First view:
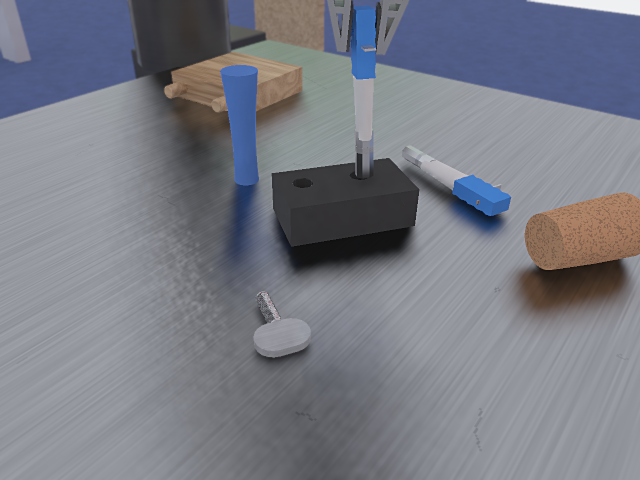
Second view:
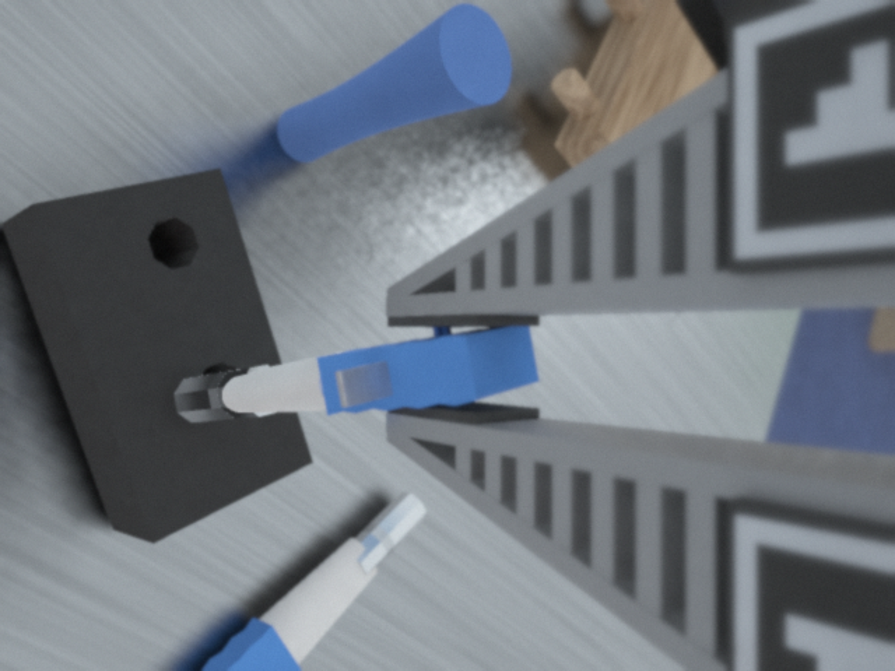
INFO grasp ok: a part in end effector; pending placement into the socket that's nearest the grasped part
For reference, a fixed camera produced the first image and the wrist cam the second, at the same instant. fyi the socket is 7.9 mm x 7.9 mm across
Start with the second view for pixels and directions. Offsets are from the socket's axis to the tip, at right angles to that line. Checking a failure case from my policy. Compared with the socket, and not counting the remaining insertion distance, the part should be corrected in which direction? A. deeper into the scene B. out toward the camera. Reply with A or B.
A
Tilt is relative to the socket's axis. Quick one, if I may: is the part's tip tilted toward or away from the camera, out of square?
Toward
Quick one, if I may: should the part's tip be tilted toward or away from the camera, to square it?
Away
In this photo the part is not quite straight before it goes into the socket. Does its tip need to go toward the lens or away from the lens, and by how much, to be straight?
Away from the lens, 4°
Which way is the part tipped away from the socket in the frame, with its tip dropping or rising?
dropping
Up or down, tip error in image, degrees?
Down 4°
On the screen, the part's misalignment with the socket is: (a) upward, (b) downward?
(b) downward
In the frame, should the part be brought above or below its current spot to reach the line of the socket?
Above
